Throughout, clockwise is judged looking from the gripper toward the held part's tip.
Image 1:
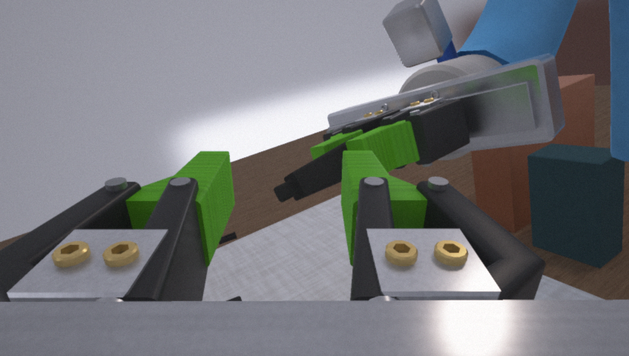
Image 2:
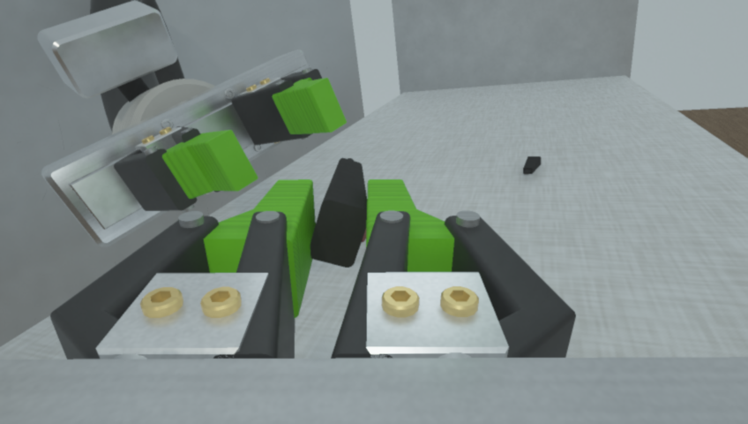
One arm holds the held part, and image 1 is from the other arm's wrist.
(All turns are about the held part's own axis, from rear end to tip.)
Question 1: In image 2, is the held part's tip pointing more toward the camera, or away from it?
Away
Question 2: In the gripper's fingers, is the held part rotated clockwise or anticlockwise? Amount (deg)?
Clockwise, 17°
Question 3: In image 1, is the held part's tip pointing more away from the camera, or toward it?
Toward
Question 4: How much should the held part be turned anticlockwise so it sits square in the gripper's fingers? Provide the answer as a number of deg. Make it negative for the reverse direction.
+17
